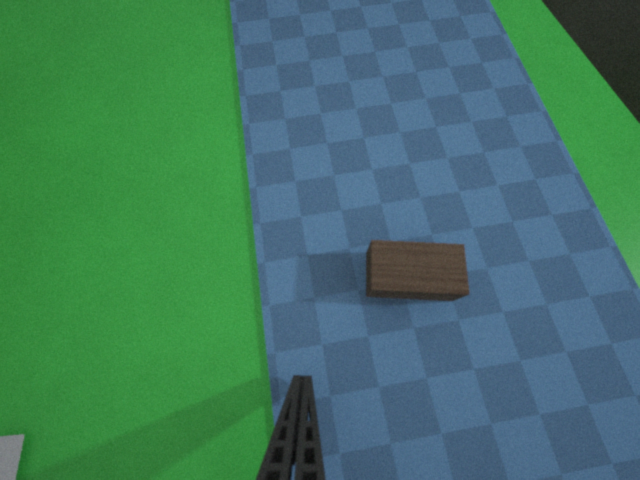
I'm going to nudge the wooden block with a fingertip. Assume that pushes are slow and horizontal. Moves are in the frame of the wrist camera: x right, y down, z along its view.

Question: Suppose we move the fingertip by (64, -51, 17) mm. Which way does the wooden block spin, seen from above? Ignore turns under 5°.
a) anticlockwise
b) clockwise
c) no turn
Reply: c

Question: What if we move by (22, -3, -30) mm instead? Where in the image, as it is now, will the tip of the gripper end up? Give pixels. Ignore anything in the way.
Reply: (355, 408)
